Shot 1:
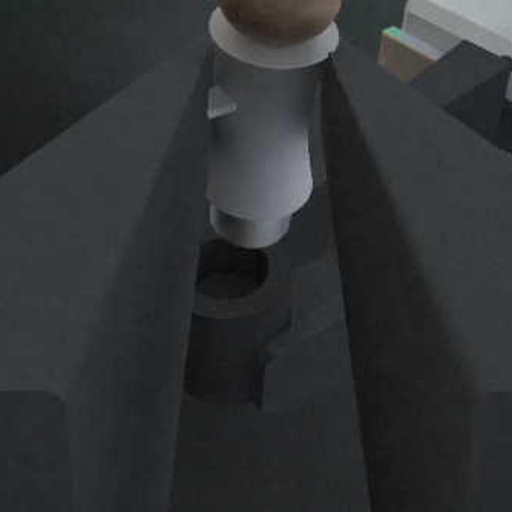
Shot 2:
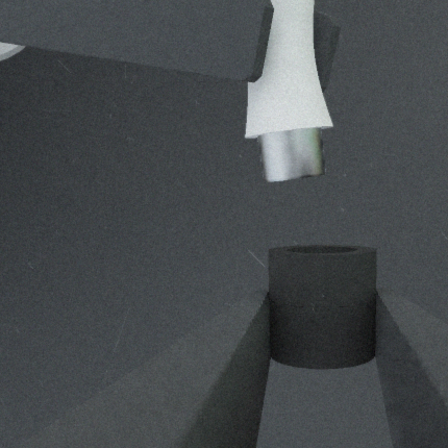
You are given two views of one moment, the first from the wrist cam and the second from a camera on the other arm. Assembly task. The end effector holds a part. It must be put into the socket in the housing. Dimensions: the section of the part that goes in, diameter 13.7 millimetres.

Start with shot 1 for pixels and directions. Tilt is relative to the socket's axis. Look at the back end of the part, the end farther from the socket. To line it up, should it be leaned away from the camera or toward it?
Away
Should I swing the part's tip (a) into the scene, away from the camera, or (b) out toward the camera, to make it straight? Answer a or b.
b
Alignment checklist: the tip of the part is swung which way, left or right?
left
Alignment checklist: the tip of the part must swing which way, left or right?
right
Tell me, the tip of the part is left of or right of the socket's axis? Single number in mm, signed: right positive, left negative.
4.3
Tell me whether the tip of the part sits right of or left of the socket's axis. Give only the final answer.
right
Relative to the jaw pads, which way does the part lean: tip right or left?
left
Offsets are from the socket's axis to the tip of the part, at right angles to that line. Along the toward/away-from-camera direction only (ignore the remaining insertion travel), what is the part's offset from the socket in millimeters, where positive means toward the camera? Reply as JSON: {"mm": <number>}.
{"mm": 4.1}
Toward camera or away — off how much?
4.1 mm toward the camera.
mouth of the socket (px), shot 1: [226, 267]
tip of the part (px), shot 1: [249, 219]
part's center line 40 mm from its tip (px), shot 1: [274, 25]
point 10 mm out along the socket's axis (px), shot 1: [225, 227]
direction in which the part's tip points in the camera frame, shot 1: [-0.09, 0.79, 0.60]
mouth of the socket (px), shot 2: [322, 249]
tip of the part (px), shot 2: [295, 178]
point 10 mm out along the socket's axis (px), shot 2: [322, 203]
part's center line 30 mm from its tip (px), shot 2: [276, 29]
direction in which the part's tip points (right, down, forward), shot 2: [0.12, 0.97, 0.23]
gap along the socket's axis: 15.5 mm
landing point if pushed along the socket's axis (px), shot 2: [295, 250]
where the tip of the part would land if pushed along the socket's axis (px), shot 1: [250, 283]
